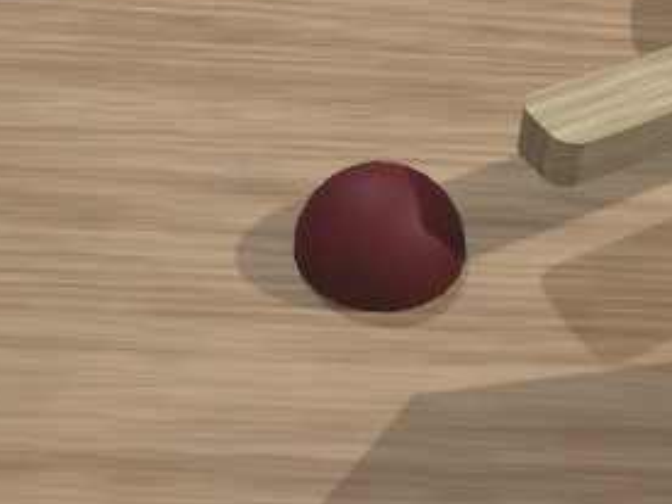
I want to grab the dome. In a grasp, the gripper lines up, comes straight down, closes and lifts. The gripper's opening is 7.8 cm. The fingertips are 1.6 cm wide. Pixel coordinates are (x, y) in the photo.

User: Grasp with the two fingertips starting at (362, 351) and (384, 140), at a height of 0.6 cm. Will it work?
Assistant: Yes.
